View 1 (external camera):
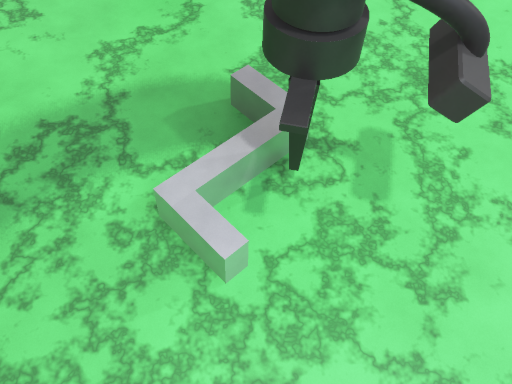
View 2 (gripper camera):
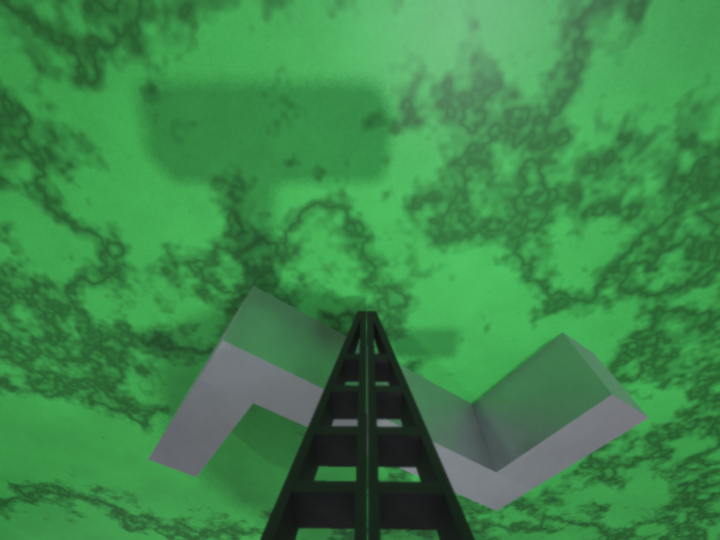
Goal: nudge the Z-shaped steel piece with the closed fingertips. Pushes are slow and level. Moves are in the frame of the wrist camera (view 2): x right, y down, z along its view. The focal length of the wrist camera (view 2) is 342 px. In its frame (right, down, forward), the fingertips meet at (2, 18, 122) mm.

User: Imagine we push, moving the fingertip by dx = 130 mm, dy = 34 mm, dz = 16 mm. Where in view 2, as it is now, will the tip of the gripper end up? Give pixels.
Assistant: (687, 398)

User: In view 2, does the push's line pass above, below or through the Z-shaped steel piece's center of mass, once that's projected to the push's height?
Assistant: Above it

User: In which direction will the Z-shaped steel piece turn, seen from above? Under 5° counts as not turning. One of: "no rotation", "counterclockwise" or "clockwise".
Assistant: clockwise

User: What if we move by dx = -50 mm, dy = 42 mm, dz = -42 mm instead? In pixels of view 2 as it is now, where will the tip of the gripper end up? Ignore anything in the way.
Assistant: (157, 524)

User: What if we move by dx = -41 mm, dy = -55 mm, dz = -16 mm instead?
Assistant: (236, 150)
